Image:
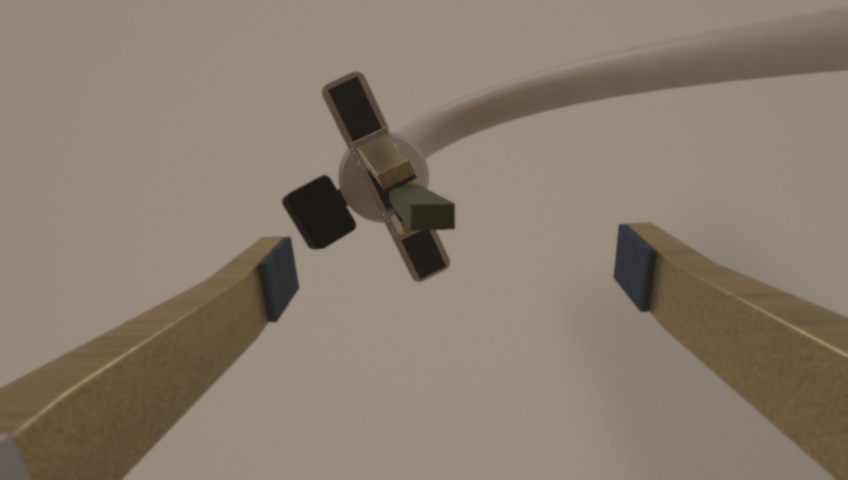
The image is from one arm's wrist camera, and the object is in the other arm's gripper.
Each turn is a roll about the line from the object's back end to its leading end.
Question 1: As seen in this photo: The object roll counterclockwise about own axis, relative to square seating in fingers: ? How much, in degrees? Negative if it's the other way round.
-25
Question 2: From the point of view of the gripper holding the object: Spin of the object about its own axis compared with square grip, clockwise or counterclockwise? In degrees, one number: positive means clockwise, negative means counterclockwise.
-25
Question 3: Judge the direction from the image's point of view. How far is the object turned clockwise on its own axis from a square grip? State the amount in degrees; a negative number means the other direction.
25
